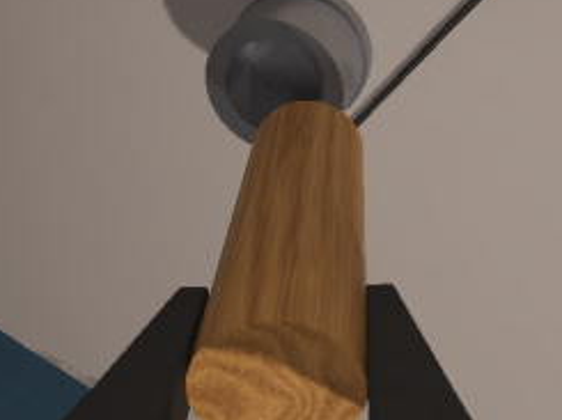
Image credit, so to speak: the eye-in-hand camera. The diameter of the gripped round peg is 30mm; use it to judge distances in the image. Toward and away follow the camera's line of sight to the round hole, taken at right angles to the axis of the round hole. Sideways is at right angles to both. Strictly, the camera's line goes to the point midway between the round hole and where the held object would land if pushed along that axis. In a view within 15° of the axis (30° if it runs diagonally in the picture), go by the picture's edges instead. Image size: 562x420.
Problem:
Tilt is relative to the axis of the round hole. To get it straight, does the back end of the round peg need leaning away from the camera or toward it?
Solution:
Away from the camera
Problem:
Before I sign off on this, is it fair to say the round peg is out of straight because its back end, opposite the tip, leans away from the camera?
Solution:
No
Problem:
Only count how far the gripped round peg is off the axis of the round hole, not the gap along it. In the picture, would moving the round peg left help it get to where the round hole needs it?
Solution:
Yes
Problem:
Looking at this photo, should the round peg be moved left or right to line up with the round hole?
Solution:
It should be moved left.
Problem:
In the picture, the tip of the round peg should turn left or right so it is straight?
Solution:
right
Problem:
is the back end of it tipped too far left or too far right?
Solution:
right
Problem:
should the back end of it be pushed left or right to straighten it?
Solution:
left
